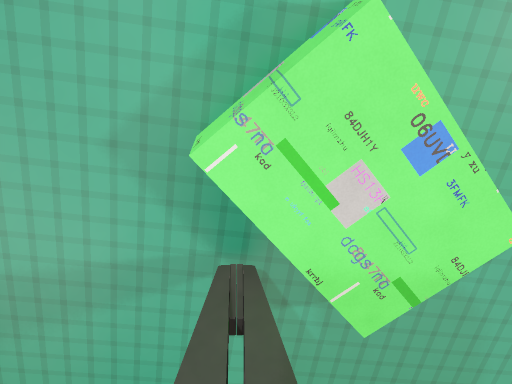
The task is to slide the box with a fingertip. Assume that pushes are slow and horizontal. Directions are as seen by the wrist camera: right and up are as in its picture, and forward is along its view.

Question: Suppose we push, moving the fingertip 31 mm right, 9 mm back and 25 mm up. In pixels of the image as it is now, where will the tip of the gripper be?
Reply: (317, 210)

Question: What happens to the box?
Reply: It slides along with almost no turn.

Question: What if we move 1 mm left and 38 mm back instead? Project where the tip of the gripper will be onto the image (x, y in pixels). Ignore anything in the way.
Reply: (228, 299)

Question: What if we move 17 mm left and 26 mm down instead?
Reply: (194, 336)
